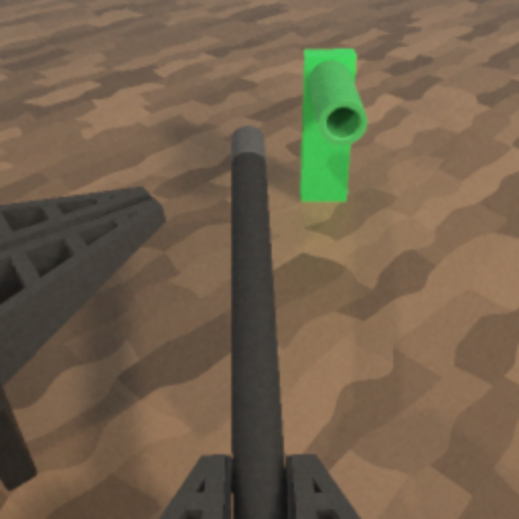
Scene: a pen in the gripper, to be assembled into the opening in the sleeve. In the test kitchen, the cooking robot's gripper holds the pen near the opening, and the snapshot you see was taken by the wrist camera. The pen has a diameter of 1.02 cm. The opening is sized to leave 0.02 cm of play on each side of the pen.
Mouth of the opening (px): [342, 123]
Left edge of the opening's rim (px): [326, 126]
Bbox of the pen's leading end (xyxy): [234, 126, 260, 147]
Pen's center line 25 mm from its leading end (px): [249, 192]
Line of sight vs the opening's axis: 26.1 deg
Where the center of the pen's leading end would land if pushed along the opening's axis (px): [247, 119]
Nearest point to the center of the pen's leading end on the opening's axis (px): [348, 141]

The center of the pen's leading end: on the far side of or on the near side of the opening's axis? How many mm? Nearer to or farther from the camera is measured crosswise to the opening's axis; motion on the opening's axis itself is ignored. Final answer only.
7.0 mm to the near side

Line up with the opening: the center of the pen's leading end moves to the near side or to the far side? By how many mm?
7.0 mm to the far side

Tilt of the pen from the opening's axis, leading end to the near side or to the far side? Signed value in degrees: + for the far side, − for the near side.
-12.0

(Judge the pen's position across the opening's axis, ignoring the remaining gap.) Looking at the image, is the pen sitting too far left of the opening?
Yes

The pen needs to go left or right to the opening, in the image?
Right
